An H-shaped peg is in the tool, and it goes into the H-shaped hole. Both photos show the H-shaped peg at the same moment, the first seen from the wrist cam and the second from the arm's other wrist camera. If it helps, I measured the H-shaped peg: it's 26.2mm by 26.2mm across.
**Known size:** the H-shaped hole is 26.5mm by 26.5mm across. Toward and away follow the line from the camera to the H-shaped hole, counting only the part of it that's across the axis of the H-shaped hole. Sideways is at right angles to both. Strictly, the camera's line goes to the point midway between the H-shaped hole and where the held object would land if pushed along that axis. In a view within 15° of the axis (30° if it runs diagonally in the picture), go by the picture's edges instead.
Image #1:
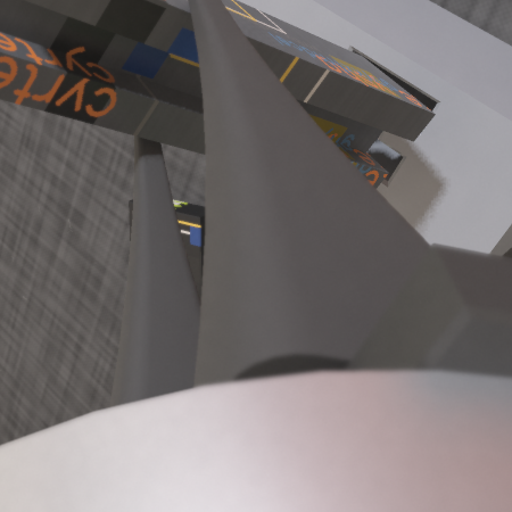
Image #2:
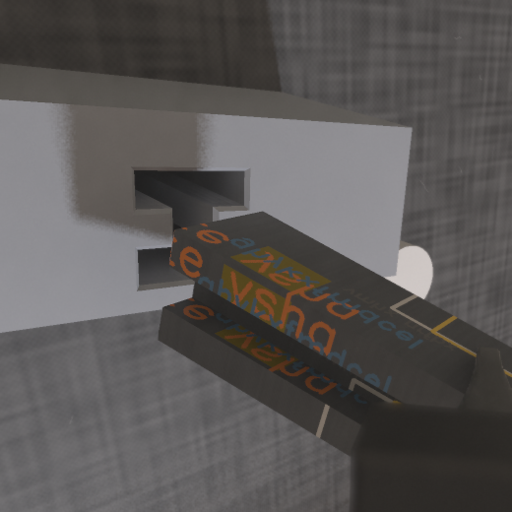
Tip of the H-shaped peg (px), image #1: [368, 126]
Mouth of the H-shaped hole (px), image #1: [368, 115]
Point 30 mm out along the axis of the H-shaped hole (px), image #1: [315, 135]
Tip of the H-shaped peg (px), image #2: [207, 270]
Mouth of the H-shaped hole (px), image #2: [195, 227]
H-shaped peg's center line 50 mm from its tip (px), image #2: [395, 379]
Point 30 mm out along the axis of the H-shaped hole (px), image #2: [266, 264]
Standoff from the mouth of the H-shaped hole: 18 mm
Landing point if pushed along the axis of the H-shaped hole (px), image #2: [168, 248]
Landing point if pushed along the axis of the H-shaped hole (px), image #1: [397, 115]
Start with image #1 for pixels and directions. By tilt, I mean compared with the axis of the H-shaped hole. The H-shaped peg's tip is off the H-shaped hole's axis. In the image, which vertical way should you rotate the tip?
Up
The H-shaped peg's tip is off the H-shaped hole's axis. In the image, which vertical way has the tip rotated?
Down
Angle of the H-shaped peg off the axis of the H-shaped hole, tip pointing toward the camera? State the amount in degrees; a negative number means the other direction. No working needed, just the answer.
0
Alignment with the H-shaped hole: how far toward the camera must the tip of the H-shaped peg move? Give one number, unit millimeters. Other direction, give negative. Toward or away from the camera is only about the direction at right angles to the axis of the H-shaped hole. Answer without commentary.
-8
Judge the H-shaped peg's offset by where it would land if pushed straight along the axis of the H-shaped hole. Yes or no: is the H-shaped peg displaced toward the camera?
Yes
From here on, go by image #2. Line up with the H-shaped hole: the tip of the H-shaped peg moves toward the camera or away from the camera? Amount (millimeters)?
Away, 3 mm
